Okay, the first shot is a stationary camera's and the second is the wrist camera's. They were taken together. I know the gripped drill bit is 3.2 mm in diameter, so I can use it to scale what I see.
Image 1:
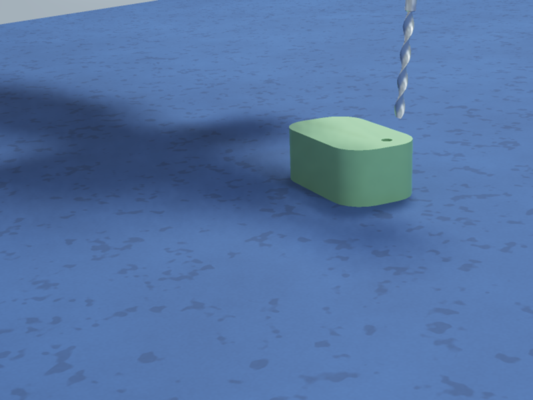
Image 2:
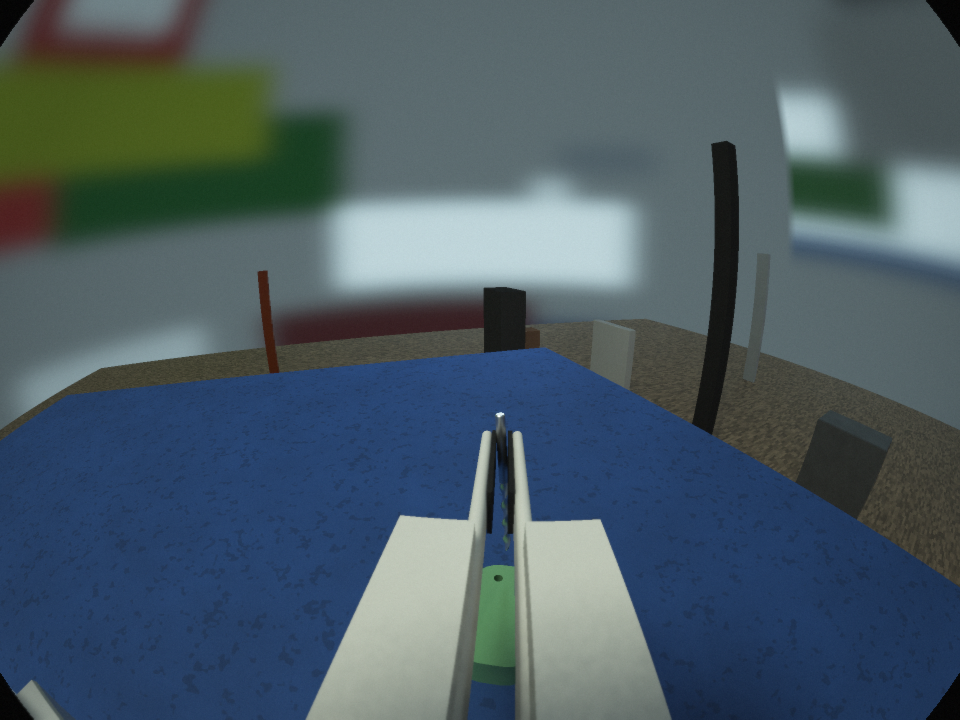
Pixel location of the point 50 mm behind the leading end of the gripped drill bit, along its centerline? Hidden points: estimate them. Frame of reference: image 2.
x=501, y=432

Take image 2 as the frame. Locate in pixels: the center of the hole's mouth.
x=498, y=578

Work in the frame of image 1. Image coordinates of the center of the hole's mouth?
x=386, y=140

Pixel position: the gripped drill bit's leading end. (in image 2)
x=507, y=547

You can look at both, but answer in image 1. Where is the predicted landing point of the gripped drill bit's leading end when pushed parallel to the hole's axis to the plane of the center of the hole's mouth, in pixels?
x=398, y=146

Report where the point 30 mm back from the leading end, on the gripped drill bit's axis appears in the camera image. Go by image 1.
x=409, y=15

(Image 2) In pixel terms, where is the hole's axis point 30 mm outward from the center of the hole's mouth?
x=500, y=523

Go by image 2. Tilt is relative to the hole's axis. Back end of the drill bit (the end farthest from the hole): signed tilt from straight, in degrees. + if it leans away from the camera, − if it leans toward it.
4°

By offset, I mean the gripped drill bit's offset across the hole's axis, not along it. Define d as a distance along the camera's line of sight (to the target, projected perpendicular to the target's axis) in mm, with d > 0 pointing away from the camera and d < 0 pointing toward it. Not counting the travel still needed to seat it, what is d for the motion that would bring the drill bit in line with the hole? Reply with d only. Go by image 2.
-8.4

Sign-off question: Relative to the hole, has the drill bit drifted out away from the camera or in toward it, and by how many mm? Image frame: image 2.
Out away from the camera, 8.4 mm

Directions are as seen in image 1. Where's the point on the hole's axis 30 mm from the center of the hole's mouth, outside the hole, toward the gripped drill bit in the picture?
x=387, y=42

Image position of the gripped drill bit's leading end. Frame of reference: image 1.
x=398, y=117

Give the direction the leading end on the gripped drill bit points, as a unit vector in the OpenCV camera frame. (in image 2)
[0.07, 0.97, 0.21]

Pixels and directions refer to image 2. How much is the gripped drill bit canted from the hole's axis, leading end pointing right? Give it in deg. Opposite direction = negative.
4

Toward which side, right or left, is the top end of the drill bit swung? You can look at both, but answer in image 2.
left

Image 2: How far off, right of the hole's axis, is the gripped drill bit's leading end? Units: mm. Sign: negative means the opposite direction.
2.8

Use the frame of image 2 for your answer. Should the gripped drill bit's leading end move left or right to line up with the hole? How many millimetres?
Left, 2.8 mm

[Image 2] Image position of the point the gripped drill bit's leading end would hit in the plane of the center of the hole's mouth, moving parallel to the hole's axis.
x=506, y=562
